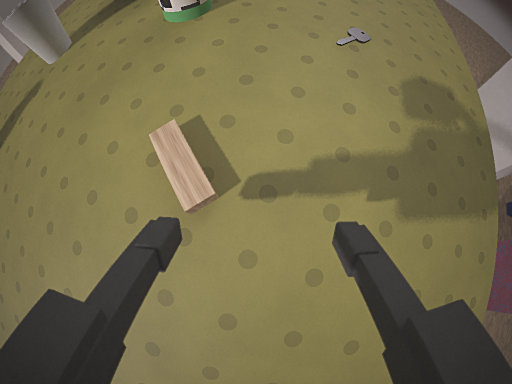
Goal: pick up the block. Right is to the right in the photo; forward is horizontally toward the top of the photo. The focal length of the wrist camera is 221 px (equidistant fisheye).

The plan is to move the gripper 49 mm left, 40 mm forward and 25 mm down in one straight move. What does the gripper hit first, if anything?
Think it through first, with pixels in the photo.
Path of the gripper's tip: [257, 233] to [175, 167]
Height above the table: 36 mm to 11 mm
Nothing is in the way.
Answer: Nothing

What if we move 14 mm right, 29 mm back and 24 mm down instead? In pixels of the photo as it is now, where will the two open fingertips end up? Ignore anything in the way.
[220, 286] and [342, 286]

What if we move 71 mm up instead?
[52, 190] and [463, 200]
